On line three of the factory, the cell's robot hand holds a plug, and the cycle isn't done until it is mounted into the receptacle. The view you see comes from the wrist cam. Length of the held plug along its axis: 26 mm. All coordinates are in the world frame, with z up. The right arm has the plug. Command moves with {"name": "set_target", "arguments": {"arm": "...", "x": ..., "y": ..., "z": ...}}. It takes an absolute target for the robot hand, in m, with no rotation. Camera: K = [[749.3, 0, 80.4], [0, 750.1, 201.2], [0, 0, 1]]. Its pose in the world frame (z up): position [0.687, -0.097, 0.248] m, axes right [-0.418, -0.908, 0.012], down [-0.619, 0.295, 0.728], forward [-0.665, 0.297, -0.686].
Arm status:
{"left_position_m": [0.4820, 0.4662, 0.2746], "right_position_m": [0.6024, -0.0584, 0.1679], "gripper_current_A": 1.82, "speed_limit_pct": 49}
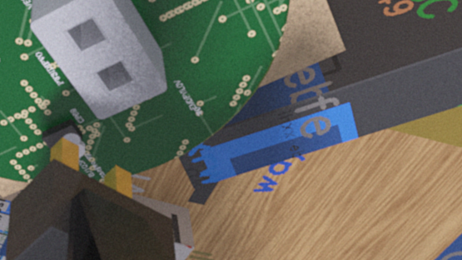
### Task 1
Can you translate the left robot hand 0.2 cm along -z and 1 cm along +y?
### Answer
{"name": "set_target", "arguments": {"arm": "left", "x": 0.4820, "y": 0.4762, "z": 0.2726}}
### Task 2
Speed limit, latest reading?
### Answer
49%
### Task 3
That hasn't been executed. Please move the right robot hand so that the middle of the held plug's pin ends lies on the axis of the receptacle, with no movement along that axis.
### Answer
{"name": "set_target", "arguments": {"arm": "right", "x": 0.6039, "y": -0.0619, "z": 0.1679}}
